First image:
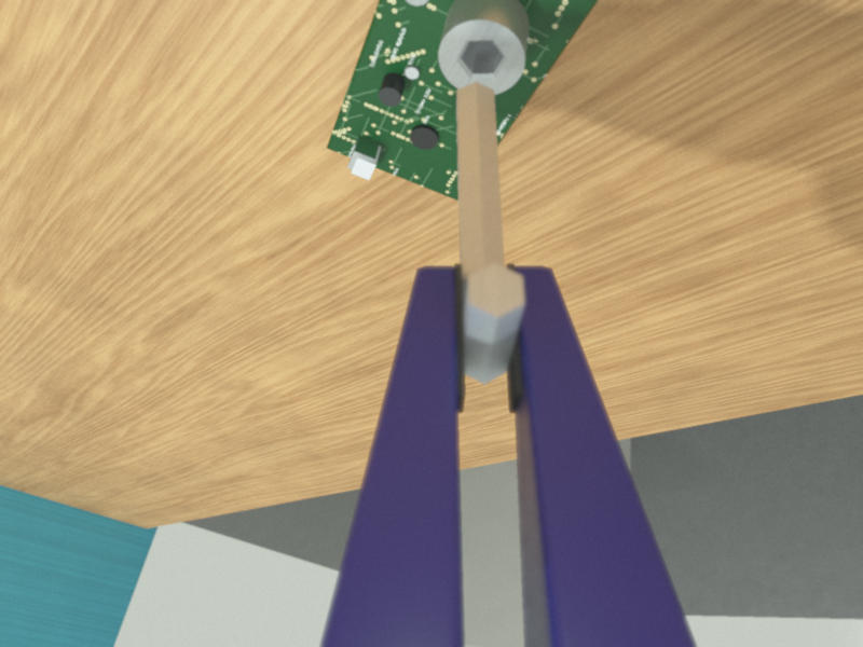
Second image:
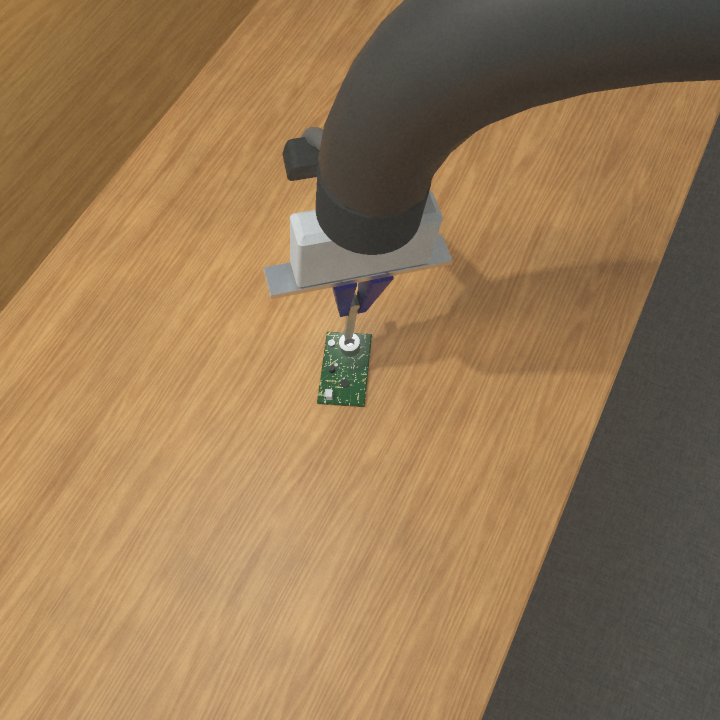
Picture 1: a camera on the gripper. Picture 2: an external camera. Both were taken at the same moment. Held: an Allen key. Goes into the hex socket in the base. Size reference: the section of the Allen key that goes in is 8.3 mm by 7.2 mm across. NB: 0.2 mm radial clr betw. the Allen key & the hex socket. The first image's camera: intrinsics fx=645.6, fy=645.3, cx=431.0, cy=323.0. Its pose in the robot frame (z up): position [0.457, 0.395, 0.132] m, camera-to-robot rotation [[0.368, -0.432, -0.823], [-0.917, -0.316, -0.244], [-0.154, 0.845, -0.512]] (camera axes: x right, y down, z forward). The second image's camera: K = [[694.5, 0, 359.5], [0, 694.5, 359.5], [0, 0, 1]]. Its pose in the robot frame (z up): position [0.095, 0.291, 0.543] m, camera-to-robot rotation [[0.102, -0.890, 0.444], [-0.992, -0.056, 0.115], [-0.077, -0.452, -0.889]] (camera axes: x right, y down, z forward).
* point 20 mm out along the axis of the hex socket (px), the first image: (469, 126)
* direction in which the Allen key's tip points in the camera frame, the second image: [-0.09, 0.43, 0.90]
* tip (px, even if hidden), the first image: (474, 96)
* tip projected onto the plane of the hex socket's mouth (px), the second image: (349, 341)
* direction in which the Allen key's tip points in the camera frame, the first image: [0.00, -0.89, 0.45]
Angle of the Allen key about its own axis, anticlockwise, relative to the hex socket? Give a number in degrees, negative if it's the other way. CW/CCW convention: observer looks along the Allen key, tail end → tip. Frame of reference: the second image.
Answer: 22
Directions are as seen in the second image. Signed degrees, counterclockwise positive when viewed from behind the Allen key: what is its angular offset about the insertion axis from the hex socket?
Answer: +22
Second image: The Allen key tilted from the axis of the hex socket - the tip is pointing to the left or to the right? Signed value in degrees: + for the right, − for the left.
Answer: -9
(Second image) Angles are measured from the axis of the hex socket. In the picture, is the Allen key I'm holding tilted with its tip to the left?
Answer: Yes
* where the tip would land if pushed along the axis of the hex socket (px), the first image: (481, 59)
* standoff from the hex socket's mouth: 11.3 mm
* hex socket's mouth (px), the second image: (349, 341)
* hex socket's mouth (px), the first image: (481, 60)
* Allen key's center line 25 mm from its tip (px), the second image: (350, 321)
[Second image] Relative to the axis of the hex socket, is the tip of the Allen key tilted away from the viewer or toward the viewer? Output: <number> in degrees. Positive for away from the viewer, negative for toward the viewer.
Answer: 3
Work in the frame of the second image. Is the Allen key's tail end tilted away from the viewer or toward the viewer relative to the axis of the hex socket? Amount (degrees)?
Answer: 3 deg toward
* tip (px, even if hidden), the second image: (348, 335)
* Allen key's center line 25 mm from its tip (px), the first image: (479, 198)
